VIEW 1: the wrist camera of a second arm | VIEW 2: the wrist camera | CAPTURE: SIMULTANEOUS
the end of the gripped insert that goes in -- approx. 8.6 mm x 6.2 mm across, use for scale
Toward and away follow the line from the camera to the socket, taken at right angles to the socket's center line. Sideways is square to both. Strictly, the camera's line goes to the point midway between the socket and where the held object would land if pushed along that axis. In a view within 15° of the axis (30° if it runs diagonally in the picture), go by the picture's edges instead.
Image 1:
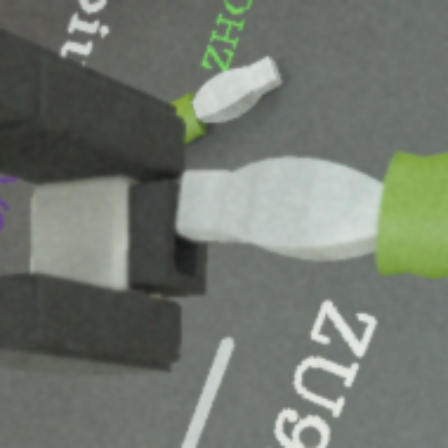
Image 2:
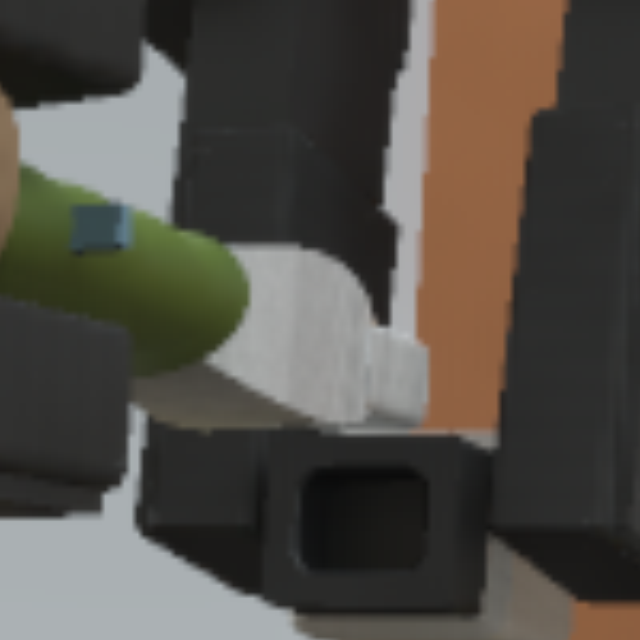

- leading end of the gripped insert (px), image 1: (190, 205)
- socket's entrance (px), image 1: (187, 239)
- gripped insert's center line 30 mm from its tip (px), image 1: (393, 214)
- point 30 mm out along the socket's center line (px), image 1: (381, 222)
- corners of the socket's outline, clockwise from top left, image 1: (176, 200), (200, 210), (198, 277), (174, 269)
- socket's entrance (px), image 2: (359, 520)
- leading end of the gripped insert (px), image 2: (376, 389)
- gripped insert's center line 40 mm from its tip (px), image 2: (51, 269)
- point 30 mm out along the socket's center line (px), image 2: (182, 456)
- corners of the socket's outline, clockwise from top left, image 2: (300, 470), (426, 469), (420, 572), (293, 571)
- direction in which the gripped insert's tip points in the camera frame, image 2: [0.58, 0.02, 0.81]
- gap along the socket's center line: 5.1 mm
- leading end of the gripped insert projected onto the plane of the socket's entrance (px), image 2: (403, 401)
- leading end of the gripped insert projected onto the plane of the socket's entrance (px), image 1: (158, 208)
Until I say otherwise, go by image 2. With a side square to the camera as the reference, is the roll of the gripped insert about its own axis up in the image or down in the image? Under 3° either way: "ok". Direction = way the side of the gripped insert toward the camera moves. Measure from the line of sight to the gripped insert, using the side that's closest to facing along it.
up
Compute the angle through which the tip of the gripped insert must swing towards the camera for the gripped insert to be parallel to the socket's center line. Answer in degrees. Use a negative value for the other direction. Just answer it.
-7
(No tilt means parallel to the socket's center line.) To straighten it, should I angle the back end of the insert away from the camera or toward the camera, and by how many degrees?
Toward the camera, 7 degrees
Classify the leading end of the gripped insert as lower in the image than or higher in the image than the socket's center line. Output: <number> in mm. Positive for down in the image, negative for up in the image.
-8.9
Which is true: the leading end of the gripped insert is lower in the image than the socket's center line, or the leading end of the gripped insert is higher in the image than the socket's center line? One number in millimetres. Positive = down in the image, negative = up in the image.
-8.9
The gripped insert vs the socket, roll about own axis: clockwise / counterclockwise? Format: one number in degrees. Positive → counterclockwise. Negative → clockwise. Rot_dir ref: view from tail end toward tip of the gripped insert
0
